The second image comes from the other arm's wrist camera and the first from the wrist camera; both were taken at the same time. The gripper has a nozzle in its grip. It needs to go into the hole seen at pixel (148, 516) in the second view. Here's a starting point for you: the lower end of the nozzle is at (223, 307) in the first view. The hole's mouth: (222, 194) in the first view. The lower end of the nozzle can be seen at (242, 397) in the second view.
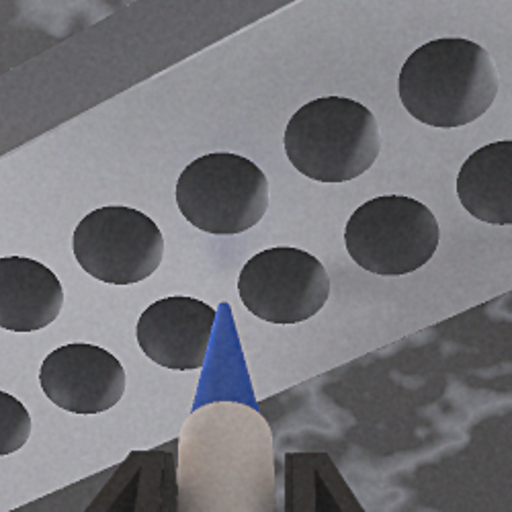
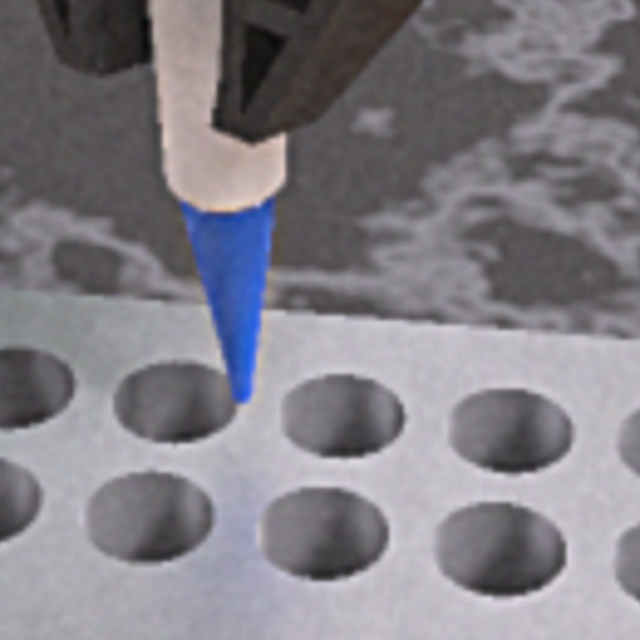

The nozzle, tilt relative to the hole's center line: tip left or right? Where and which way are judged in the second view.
right
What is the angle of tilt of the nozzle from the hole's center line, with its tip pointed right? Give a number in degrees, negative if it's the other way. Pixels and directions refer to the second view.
+2
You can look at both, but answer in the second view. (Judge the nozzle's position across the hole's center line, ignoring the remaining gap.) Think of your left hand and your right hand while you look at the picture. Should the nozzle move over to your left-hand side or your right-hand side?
It should move over to the left-hand side.
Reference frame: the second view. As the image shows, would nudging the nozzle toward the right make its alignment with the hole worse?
Yes
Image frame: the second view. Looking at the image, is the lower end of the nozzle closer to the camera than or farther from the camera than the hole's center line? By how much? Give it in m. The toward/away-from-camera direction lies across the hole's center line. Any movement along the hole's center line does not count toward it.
0.0103 m farther
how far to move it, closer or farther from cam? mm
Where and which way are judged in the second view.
closer, 10.3 mm
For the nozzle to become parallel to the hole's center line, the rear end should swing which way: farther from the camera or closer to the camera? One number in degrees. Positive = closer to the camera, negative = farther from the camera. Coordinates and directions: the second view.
0
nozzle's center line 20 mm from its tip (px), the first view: (225, 417)
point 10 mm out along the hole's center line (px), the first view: (220, 239)
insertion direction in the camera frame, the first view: [0.06, -0.38, 0.92]
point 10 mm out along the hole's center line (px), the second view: (143, 428)
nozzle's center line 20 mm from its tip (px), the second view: (229, 208)
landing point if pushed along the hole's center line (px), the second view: (243, 432)
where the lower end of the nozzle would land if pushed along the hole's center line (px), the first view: (224, 288)
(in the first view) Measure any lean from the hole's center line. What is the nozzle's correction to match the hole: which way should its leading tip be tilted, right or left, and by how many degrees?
Right, 2 degrees
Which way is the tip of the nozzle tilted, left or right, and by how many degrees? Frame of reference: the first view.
Left, 2 degrees
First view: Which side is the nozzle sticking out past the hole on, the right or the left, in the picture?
right
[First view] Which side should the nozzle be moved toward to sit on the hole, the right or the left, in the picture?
left
